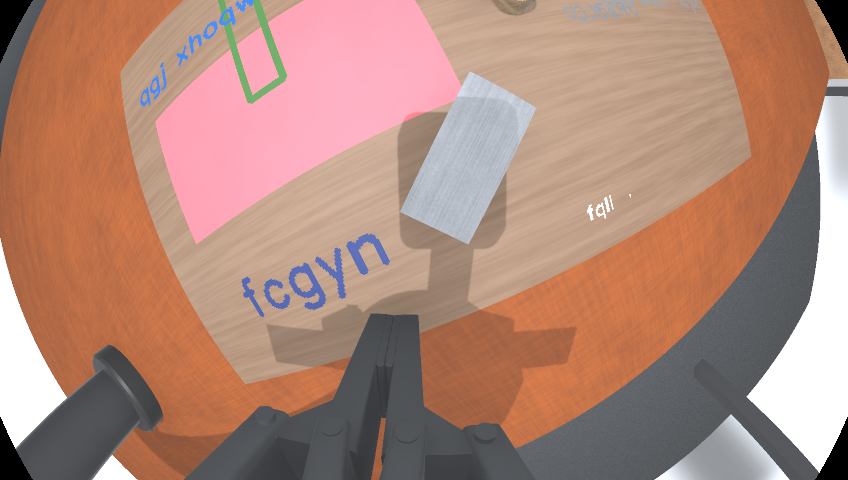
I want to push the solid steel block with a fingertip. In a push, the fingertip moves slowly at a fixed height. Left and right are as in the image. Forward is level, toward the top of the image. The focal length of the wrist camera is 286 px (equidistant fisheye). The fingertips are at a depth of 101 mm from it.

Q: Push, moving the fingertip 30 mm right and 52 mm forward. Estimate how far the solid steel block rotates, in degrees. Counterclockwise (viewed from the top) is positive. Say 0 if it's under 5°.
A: 30

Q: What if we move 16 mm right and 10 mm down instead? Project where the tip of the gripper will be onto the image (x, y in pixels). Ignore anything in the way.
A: [436, 327]
